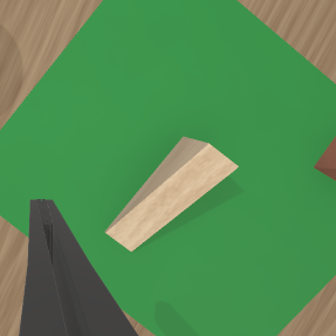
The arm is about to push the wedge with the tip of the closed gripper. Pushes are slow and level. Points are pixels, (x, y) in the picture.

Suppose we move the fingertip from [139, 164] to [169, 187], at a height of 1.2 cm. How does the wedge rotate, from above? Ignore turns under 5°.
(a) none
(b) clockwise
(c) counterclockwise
c
